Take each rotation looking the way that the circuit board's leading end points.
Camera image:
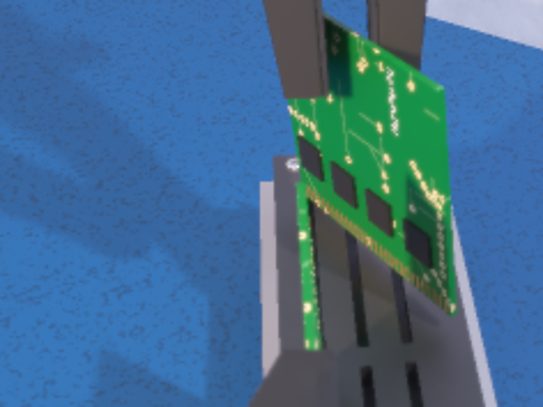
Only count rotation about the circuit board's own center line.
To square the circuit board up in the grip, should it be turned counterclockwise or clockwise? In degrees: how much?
Clockwise, 29°
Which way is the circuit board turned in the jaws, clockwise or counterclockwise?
Counterclockwise
